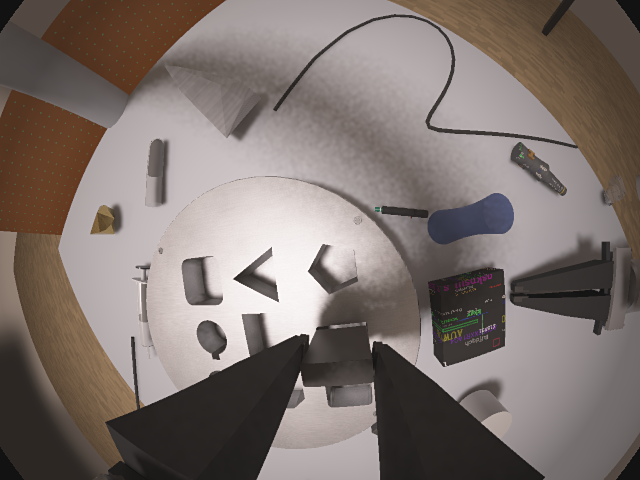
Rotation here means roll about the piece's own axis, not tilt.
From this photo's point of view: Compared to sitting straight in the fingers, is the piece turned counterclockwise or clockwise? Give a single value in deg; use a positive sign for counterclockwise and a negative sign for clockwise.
12
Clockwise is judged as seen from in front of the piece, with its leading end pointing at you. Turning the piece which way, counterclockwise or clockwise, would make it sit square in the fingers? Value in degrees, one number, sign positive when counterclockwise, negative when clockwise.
12
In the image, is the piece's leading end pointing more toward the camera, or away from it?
away
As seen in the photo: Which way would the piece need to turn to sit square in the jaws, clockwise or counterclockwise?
clockwise
